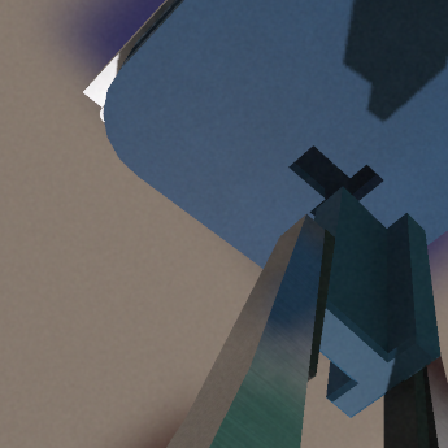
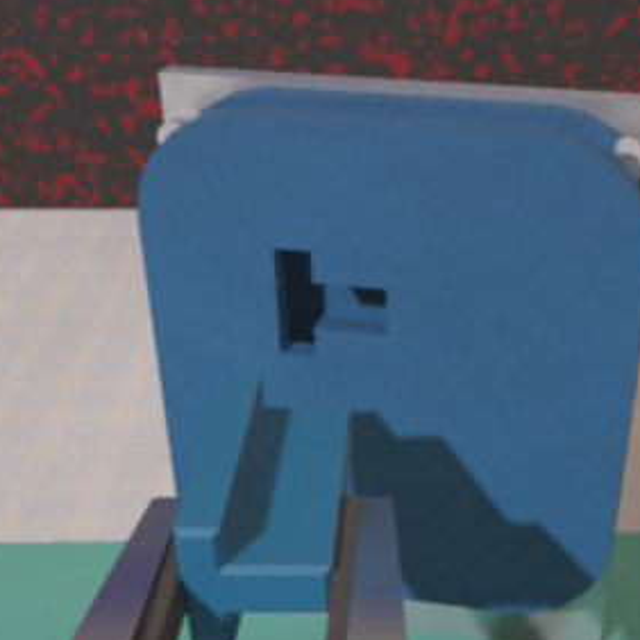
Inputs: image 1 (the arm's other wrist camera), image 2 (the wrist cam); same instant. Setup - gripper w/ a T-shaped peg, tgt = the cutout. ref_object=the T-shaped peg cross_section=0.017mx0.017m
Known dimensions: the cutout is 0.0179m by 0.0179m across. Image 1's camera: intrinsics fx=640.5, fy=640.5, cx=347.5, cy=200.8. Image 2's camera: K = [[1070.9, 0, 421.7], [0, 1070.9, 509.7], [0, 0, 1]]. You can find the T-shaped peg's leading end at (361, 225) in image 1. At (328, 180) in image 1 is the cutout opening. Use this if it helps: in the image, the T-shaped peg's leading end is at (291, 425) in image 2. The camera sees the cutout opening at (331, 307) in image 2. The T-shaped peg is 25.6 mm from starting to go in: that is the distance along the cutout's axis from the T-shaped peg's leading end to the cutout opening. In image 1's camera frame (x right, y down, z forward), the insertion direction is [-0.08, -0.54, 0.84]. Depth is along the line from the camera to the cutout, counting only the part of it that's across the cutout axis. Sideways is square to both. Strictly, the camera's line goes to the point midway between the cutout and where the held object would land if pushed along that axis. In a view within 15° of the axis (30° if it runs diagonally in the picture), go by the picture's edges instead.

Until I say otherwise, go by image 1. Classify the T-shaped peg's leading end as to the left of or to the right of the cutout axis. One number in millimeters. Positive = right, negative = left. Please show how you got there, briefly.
Tip at (361, 225), cutout at (328, 180)
Gap along the axis ≈ 25.6 mm
Pushed straight in, it lands at (349, 160)
Its miss has a component of 23.7 px right
Scale that way ≈ 4.45 px/mm
Offset = 23.7 / 4.45 = 5.3 mm
Answer: 5.3

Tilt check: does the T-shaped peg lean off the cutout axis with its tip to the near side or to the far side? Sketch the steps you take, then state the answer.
If it were straight, the T-shaped peg would be seen about 35° from end-on
It's seen about 27° from end-on
Its back end leans 35 - 27 = 8° to the near side, so its tip points to the far side
Answer: far side

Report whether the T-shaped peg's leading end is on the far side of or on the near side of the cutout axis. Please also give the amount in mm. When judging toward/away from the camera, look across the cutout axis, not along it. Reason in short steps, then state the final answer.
Image 1: tip at (361, 225), cutout at (328, 180)
Image 2: tip at (291, 425), cutout at (331, 307)
Let g be the gap along the axis, d the offset away from image 1's camera, and s the offset to the right in image 1
s ≈ 5.3 mm
In image 1 it looks 9.1 mm out along the axis: 0.51 g + 0.86 d - 0.03 s = 9.1
In image 2 it looks 4.0 mm across the axis (right is positive): -1.0 d - 0.09 s = 4.0
Solving: g = 25.7 mm, d = -4.5 mm
Answer: near side, 4.5 mm

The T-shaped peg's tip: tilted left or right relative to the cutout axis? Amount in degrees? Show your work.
Tip at (361, 225)
30 mm back along its center line: (354, 319)
If it were straight, that would be at (380, 339)
The difference has a component of 23.2 px left
At about 6.73 px/mm, that's 23.2 / 6.73 = 3.4 mm
Its back end leans asin(3.4 / 30) = 7° that way, so its tip points right
Answer: right, 7 deg
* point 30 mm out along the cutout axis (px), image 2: (275, 396)
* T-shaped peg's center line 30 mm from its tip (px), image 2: (265, 551)
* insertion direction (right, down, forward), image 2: [0.18, -0.56, 0.81]
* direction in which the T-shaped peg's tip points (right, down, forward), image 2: [0.00, -0.56, 0.83]
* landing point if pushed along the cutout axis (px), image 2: (336, 348)

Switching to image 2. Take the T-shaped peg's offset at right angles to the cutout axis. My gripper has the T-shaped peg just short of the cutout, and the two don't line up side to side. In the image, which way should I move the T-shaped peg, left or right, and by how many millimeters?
Left, 3.9 mm

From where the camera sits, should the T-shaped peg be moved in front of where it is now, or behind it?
in front
